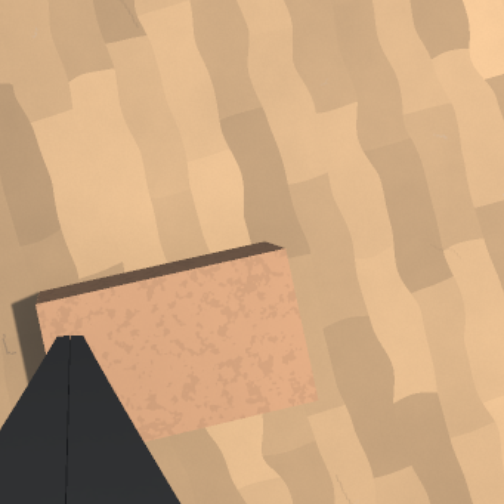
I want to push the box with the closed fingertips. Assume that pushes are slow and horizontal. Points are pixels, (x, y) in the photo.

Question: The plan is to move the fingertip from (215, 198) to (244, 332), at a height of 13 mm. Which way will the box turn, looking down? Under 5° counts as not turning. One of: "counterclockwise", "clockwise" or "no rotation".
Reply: clockwise

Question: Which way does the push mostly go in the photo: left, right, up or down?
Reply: down
